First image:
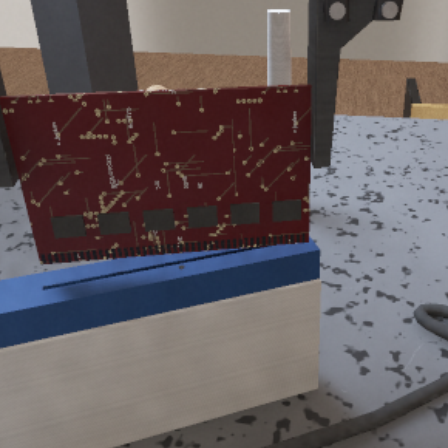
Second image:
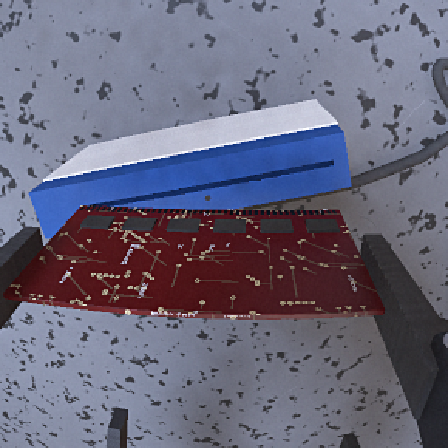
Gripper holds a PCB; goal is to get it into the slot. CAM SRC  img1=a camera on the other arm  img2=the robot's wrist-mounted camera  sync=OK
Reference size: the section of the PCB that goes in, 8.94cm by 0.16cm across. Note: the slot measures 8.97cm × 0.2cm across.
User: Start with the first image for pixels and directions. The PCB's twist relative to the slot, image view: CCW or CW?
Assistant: CW
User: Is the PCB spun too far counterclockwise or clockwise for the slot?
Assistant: Clockwise
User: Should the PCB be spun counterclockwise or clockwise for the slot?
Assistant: Counterclockwise
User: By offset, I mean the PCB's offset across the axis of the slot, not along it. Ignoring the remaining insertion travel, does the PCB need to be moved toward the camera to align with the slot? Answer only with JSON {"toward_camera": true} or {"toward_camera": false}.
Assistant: {"toward_camera": false}
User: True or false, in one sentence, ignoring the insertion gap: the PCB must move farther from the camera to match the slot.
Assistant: True, it must move farther from the camera.
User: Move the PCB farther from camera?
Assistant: Yes
